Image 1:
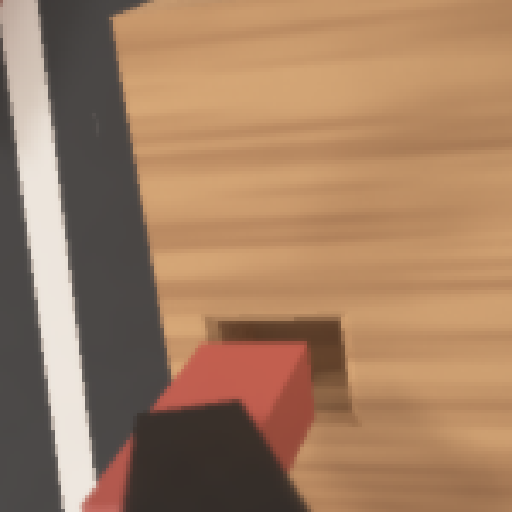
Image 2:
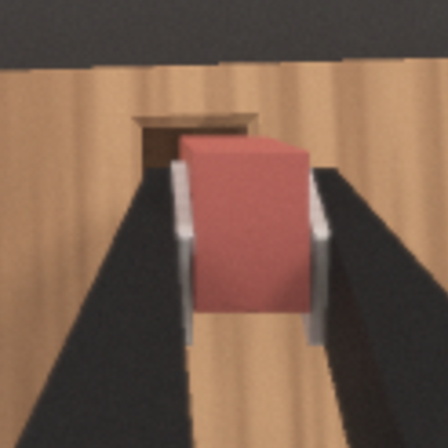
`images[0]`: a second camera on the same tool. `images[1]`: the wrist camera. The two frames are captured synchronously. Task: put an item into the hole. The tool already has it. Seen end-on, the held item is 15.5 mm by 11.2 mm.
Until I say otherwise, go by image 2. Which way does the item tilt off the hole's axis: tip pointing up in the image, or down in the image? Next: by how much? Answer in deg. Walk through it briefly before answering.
Tip at (224, 196)
30 mm back along its center line: (240, 217)
If it were straight, that would be at (241, 205)
The difference has a component of 11.1 px down in the image
At about 9.32 px/mm, that's 11.1 / 9.32 = 1.2 mm
Its back end leans asin(1.2 / 30) = 2° that way, so its tip points up in the image
Final answer: up, 2°
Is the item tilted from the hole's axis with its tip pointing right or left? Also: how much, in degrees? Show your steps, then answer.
Tip at (224, 196)
30 mm back along its center line: (240, 217)
If it were straight, that would be at (241, 205)
The difference has a component of 1.4 px left
At about 9.19 px/mm, that's 1.4 / 9.19 = 0.2 mm
Its back end leans asin(0.2 / 30) = 0° that way
Final answer: 0°
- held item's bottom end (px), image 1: (257, 379)
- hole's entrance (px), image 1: (281, 370)
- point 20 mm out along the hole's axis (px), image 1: (242, 428)
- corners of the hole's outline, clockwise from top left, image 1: (214, 325), (338, 323), (350, 416), (228, 414)
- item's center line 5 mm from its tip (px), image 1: (248, 394)
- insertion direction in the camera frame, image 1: [0.38, -0.32, 0.87]
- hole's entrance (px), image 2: (197, 195)
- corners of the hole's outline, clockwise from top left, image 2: (141, 128), (248, 124), (253, 264), (145, 267)
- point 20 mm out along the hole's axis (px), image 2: (204, 201)
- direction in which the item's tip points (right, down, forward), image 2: [-0.01, 0.09, 1.00]
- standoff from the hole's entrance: 10.6 mm
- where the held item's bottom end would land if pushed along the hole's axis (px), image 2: (219, 193)
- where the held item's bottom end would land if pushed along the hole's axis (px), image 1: (277, 351)
